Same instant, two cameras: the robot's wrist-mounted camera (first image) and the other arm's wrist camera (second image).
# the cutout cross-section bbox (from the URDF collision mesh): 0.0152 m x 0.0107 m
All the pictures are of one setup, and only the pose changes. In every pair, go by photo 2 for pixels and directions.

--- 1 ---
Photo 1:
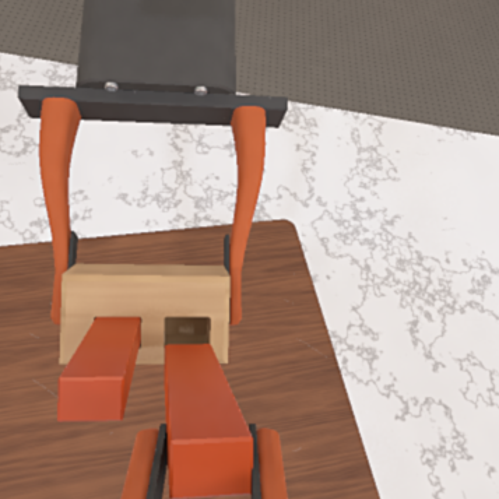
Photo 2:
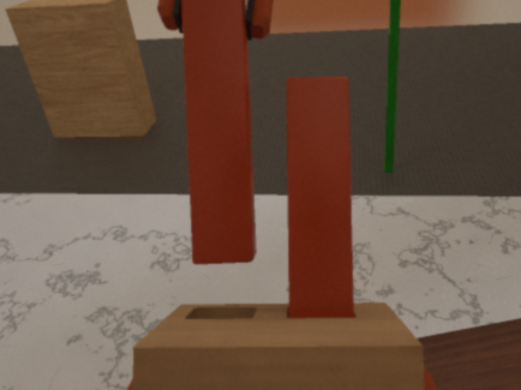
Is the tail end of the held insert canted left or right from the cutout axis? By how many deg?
Left, 2.5°

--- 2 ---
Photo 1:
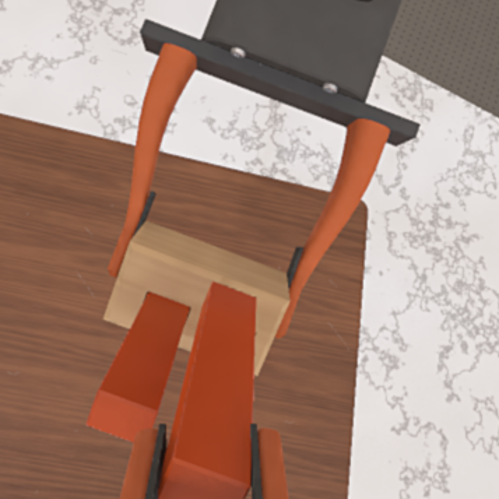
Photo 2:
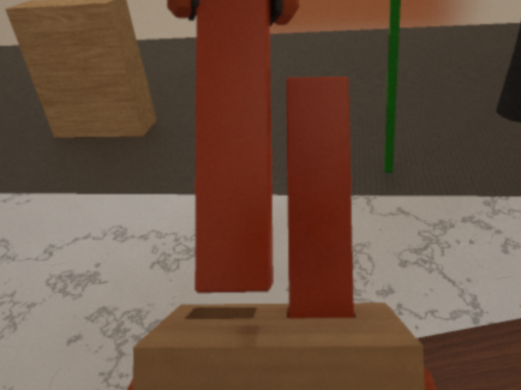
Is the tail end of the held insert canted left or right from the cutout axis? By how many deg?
Left, 0.1°
